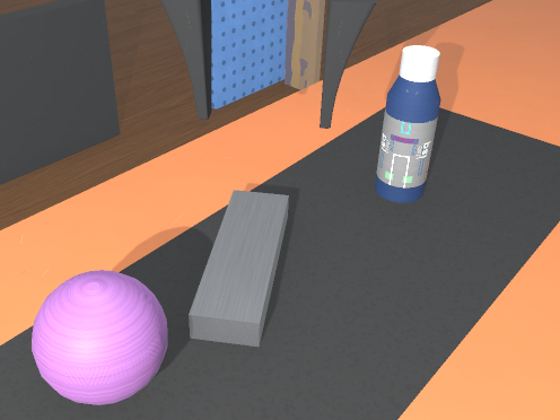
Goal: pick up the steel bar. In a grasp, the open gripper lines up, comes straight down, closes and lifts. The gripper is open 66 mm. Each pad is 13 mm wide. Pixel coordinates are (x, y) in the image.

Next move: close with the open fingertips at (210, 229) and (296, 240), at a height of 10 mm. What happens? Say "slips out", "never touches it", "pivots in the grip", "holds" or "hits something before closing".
pivots in the grip
